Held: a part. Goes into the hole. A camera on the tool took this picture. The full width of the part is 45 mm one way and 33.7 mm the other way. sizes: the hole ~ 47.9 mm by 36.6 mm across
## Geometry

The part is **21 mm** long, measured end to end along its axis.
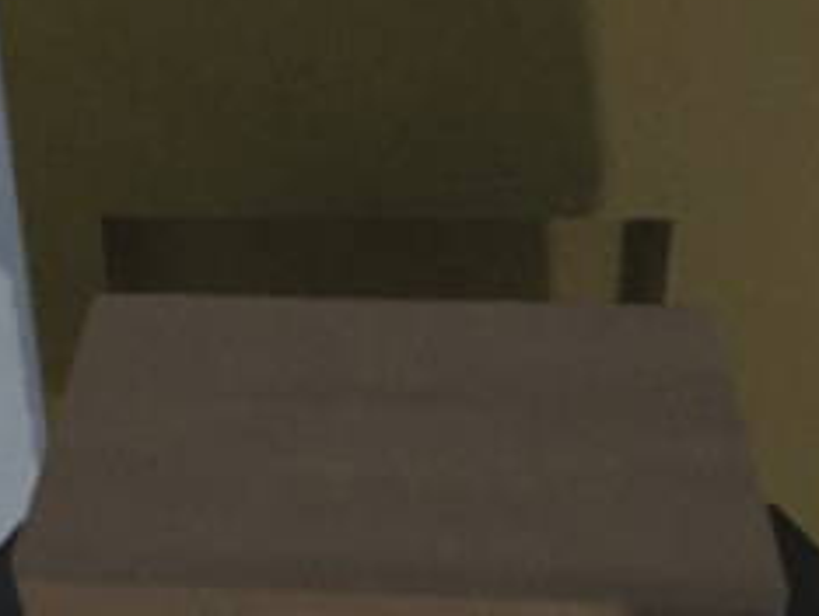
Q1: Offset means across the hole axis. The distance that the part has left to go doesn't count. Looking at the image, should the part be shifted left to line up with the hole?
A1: Yes
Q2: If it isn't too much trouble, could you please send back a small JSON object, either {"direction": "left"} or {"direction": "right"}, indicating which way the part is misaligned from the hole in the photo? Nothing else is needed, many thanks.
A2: {"direction": "right"}
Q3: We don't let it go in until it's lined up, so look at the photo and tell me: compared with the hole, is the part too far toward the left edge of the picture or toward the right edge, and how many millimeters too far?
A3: Toward the right edge, 1 mm
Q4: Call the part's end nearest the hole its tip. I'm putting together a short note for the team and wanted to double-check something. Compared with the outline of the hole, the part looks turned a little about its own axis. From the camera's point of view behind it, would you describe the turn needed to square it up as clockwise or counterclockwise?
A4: Clockwise
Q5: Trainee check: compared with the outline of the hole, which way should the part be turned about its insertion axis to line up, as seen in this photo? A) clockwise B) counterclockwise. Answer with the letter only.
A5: A
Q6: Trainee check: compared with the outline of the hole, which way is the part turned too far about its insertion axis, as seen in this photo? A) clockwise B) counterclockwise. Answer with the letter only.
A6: B
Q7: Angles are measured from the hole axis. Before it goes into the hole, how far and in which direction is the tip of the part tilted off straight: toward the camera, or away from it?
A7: 4° toward the camera
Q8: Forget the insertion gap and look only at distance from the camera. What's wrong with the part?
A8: Too close to the camera.
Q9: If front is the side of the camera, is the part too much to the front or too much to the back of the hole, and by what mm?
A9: Too much to the front, 5 mm.
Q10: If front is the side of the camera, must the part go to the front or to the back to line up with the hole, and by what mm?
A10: To the back, 5 mm.
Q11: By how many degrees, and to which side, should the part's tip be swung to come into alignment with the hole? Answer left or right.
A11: 3 degrees, left
